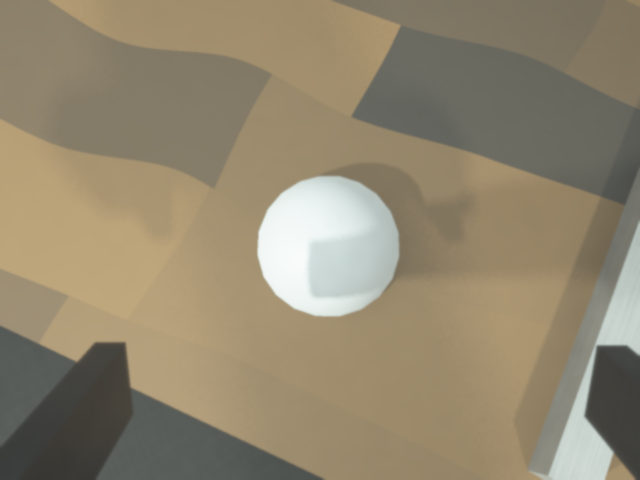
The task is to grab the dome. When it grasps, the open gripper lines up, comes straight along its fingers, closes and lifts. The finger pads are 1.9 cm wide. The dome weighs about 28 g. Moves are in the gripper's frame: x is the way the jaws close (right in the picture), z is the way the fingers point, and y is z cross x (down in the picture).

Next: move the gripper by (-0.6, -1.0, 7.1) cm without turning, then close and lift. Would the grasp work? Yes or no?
No

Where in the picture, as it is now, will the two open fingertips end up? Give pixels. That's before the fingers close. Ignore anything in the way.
(182, 245) and (476, 247)
